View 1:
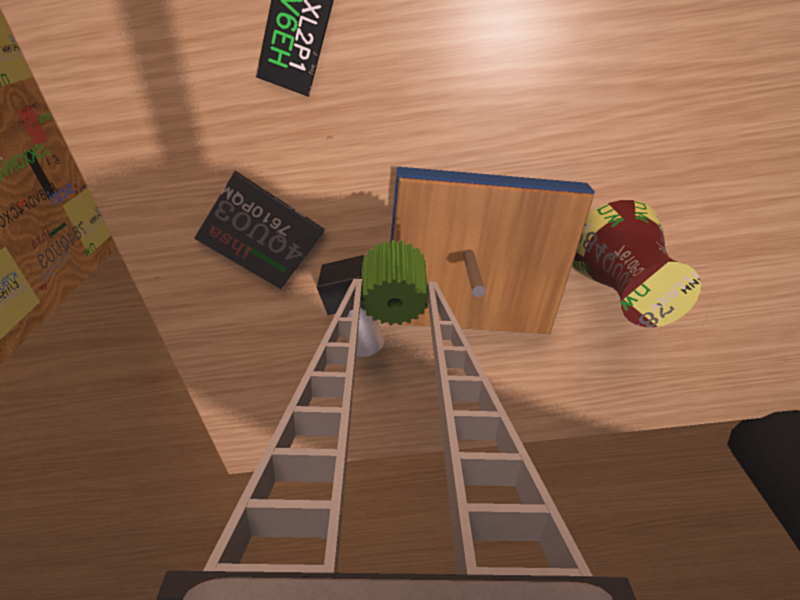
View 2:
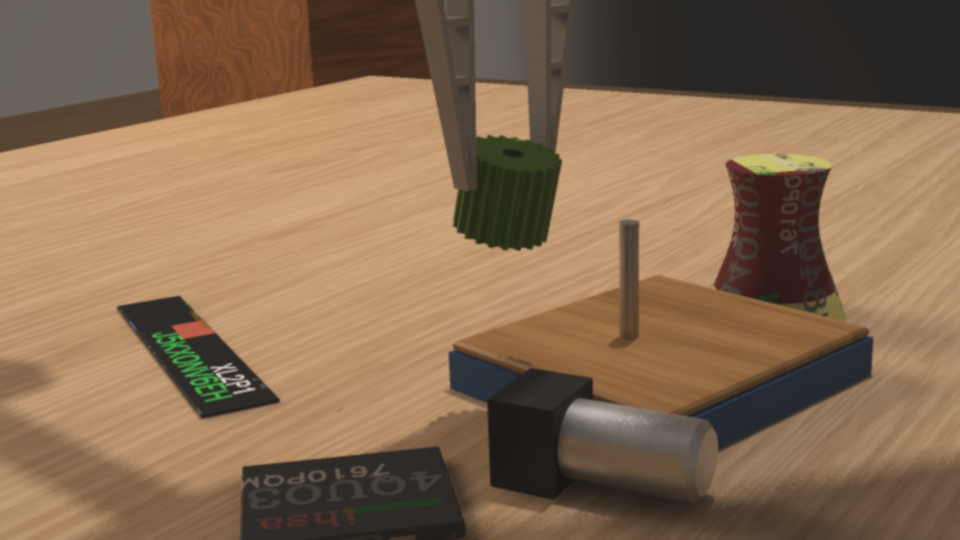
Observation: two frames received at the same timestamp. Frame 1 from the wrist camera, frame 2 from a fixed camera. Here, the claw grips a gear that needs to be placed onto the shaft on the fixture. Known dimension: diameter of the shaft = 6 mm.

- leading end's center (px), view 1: [394, 263]
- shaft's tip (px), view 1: [478, 291]
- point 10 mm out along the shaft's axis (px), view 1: [482, 303]
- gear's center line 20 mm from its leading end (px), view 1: [394, 297]
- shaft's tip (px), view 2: [629, 221]
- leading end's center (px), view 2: [500, 229]
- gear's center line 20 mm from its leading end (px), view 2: [511, 164]
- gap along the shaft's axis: 0.4 cm
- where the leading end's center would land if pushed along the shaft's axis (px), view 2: [500, 241]
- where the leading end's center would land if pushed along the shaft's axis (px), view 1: [393, 260]

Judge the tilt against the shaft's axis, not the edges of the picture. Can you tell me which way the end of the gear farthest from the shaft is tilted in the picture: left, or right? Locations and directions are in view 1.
Left

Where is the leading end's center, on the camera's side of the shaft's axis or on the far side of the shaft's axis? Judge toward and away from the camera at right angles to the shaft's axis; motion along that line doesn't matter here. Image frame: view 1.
camera's side

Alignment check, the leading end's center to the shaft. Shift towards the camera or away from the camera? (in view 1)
away

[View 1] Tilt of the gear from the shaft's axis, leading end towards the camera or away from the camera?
towards

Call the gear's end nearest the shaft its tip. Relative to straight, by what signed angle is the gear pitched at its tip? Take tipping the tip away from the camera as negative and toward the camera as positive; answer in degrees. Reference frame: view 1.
+14°

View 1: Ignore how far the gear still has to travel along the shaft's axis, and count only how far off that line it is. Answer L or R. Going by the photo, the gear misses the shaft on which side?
L

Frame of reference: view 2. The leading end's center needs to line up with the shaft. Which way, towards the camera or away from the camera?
away

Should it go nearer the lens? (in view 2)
No
